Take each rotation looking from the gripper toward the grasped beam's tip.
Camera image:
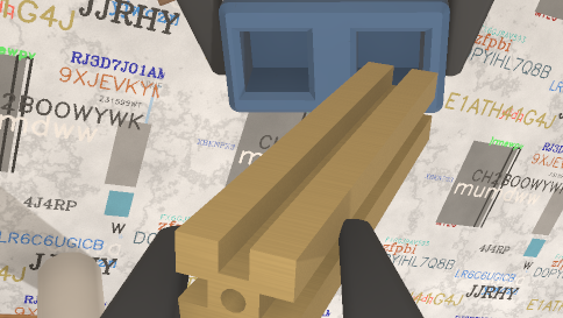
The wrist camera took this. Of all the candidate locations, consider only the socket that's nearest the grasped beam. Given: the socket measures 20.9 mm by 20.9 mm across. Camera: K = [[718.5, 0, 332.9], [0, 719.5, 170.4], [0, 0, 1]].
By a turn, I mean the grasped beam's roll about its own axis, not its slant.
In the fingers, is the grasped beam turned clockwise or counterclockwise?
Clockwise
